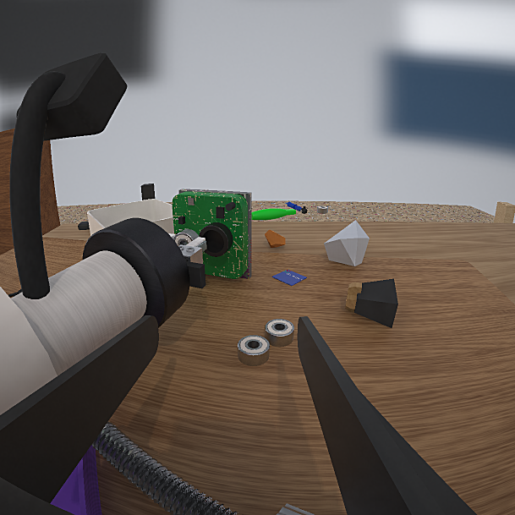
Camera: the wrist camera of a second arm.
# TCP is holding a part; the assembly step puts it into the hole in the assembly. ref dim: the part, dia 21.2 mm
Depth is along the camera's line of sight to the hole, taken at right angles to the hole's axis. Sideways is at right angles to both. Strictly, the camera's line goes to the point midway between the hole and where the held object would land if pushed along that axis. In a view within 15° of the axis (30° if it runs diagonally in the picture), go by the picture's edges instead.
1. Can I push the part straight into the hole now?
No. Move the part 12 mm down in the image and 3 mm toward the camera. Then guide it straight in.
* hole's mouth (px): (213, 241)
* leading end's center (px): (189, 241)
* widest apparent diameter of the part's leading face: 25 px
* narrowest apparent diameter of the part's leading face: 20 px
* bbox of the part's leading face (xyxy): [179, 229, 200, 252]
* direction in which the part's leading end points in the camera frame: [0.34, -0.30, 0.89]
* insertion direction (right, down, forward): [0.34, -0.30, 0.89]
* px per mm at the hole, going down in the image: 1.1
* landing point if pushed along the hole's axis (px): (203, 232)
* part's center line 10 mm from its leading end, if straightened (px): (183, 245)
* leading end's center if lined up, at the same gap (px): (200, 250)
